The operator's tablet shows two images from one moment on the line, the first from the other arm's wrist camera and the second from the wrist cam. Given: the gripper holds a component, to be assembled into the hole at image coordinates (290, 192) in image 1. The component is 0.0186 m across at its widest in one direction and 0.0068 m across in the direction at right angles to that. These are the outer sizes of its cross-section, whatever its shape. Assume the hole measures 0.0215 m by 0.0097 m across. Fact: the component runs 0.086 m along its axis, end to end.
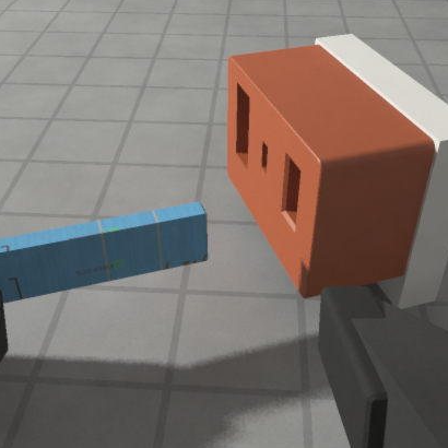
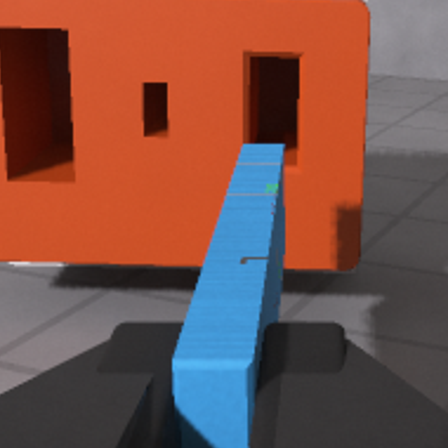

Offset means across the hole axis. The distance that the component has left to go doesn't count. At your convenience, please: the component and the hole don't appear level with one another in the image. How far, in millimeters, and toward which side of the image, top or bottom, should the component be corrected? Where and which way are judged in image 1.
Toward the top, 6.9 mm
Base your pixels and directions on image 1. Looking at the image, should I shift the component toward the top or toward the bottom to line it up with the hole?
Shift it toward the top of the image.
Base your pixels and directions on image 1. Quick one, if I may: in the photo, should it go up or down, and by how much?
Up, 6.9 mm
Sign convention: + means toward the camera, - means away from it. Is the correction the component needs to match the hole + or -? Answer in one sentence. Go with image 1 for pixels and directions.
The correction is +.
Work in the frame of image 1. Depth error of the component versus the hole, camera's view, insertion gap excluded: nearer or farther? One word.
farther
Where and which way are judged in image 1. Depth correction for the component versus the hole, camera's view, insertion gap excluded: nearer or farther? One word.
nearer
